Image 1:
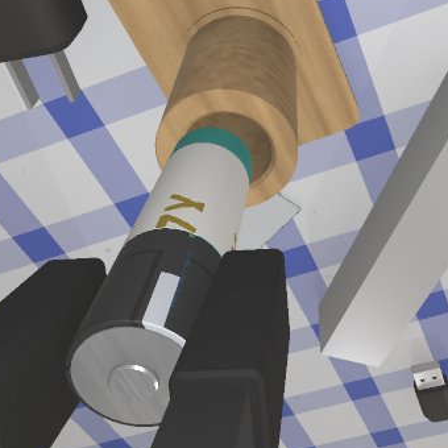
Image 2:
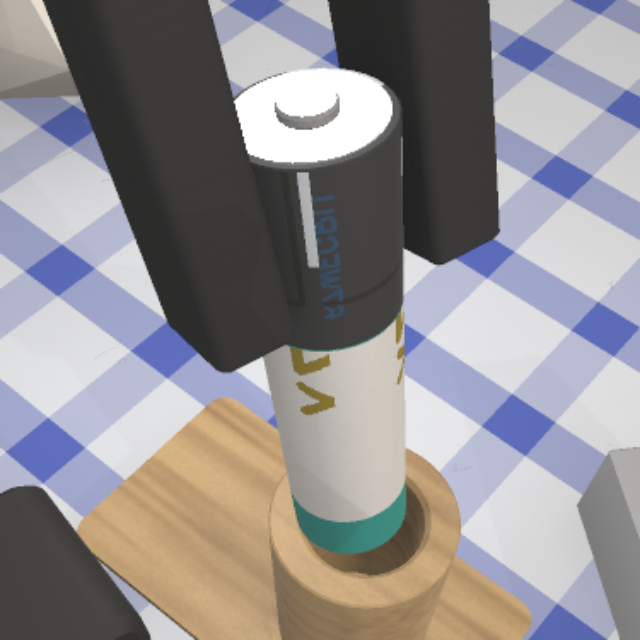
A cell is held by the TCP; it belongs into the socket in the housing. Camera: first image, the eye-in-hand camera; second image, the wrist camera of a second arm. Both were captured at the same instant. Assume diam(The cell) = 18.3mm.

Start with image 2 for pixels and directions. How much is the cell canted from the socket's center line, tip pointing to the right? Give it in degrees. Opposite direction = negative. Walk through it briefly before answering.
Tip at (350,508)
50 mm back along its center line: (322,247)
If it were straight, that would be at (370,284)
The difference has a component of 52.9 px to the left
At about 8.95 px/mm, that's 52.9 / 8.95 = 5.9 mm
Its rear end leans asin(5.9 / 50) = 7° that way, so its tip points to the right
So: +7
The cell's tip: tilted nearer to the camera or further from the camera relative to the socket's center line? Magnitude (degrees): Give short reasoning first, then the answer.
Tip at (350,508)
50 mm back along its center line: (322,247)
If it were straight, that would be at (370,284)
The difference has a component of 36.8 px further from the camera
At about 6.68 px/mm, that's 36.8 / 6.68 = 5.5 mm
Its rear end leans asin(5.5 / 50) = 6° that way, so its tip points nearer to the camera
So: 6° nearer
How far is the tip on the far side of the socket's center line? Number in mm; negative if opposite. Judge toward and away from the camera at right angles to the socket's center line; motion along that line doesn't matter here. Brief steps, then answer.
Image 2: tip at (350,508), socket at (364,518)
Image 1: tip at (212,164), socket at (226,154)
Let g be the gap along the axis, d the offset away from image 2's camera, and s the offset to the right in image 2
s ≈ -2.5 mm
In image 2 it looks 1.2 mm out along the axis: 0.49 g + 0.87 d + 0.02 s = 1.2
In image 1 it looks 2.8 mm out along the axis: 0.55 g - 0.76 d + 0.33 s = 2.8
Solving: g = 4.8 mm, d = -1.3 mm
So: -1.3
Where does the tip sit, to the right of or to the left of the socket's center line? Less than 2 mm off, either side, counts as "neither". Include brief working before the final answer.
Tip at (350,508), socket at (364,518)
Gap along the axis ≈ 4.8 mm
Pushed straight in, it lands at (349,522)
Its miss has a component of 14.8 px to the left
Scale that way ≈ 5.82 px/mm
Offset = 14.8 / 5.82 = 2.5 mm
So: left
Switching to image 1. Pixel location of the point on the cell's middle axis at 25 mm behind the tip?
(192,220)
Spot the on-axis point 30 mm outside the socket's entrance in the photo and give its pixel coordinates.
(213,239)
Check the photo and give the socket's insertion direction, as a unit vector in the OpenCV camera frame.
[-0.02, -0.57, 0.82]
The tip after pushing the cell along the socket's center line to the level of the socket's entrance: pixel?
(214,152)
